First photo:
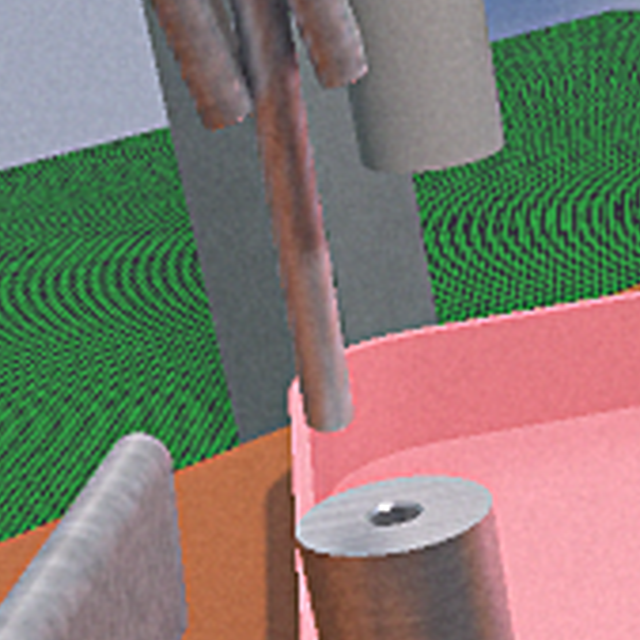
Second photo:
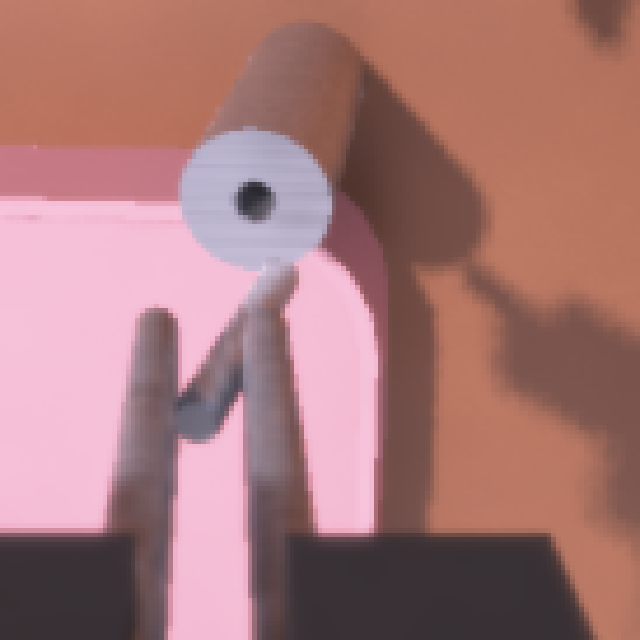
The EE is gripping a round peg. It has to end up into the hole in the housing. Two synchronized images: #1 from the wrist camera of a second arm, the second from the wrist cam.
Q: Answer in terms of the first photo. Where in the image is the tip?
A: x=331, y=424

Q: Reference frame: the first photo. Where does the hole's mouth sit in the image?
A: x=393, y=513

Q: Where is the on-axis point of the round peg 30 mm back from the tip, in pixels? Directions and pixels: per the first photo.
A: x=273, y=86

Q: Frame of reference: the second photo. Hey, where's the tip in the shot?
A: x=281, y=275

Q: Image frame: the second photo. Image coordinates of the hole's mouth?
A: x=254, y=202

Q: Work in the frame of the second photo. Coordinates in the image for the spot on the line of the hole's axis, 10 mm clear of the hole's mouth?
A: x=239, y=238

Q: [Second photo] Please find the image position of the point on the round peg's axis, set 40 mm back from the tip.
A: x=195, y=421

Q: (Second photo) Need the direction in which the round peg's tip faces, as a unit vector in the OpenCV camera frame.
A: [0.22, -0.38, 0.90]

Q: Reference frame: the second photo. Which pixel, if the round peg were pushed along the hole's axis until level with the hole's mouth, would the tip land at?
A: x=290, y=248

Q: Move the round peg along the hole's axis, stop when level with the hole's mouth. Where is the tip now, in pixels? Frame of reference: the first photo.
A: x=346, y=499

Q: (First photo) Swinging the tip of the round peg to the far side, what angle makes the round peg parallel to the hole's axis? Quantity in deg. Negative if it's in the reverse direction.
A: -8.4

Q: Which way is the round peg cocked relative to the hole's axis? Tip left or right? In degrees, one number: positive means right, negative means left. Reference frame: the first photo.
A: -1.6

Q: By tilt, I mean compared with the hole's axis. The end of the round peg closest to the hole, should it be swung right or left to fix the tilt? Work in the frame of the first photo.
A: It should be swung right.

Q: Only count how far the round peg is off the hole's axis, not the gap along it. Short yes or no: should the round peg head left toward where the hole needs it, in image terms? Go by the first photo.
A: No

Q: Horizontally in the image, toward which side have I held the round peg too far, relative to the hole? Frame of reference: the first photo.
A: The left.

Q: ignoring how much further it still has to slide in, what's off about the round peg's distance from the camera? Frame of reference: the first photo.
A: it's too far
